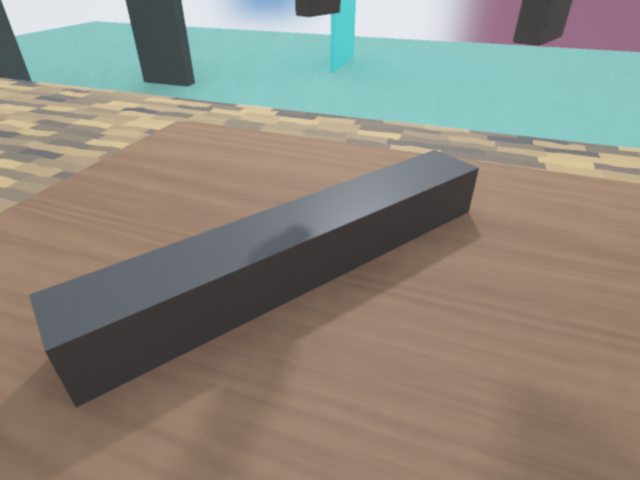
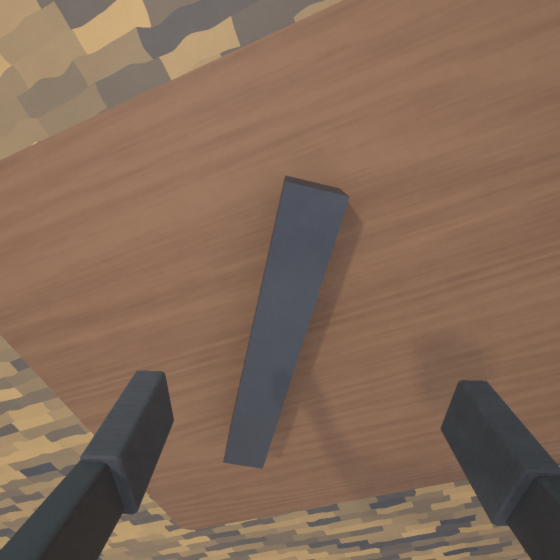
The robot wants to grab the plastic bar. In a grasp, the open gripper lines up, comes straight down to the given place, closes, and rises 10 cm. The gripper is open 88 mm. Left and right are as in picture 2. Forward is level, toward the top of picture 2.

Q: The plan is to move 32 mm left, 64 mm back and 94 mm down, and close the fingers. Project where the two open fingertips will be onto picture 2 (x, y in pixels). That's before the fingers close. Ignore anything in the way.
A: [187, 358] and [312, 361]

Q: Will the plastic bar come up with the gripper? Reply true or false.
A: true

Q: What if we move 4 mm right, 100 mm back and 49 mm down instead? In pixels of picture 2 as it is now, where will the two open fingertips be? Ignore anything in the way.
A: [230, 453] and [373, 458]

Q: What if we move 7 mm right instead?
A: [191, 397] and [468, 405]
